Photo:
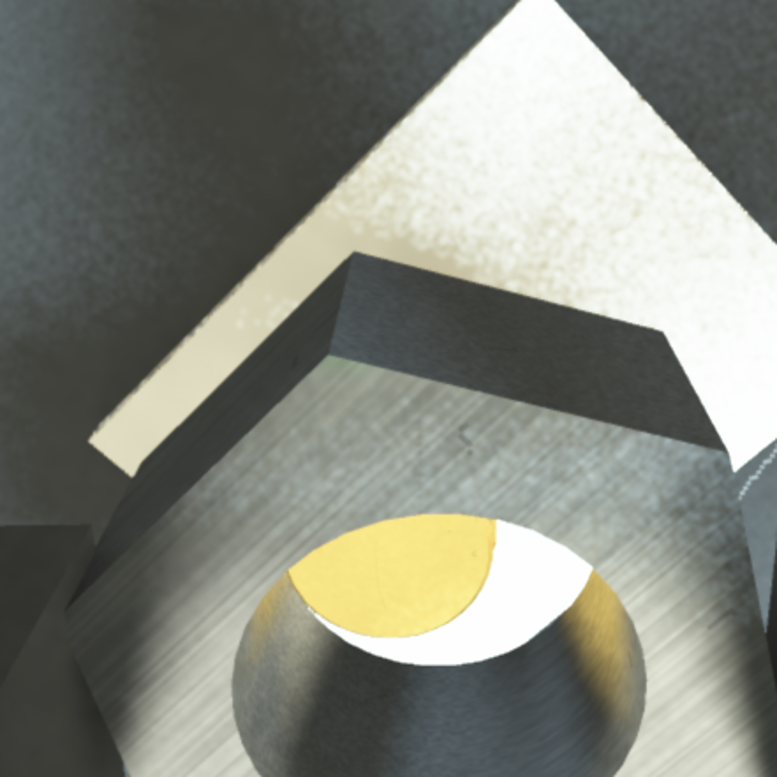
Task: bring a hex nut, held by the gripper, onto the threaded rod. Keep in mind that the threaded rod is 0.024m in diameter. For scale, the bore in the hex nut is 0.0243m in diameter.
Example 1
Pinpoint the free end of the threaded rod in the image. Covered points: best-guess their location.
[386, 551]
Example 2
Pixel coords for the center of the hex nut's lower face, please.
[439, 528]
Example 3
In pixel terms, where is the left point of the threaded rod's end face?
[284, 538]
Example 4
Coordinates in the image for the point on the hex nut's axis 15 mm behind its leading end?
[440, 644]
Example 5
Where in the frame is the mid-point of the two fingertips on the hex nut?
[440, 638]
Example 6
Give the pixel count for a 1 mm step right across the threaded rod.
9.4
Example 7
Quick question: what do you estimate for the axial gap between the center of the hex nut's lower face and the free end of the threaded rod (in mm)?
32
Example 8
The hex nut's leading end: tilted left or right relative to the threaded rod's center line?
left
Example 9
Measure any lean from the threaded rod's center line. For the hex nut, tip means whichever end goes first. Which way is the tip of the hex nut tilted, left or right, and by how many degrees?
Left, 2 degrees
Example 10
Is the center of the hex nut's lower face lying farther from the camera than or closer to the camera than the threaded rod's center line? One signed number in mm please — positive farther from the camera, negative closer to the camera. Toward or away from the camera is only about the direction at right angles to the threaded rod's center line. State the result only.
-21
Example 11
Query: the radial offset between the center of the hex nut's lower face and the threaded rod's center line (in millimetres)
22
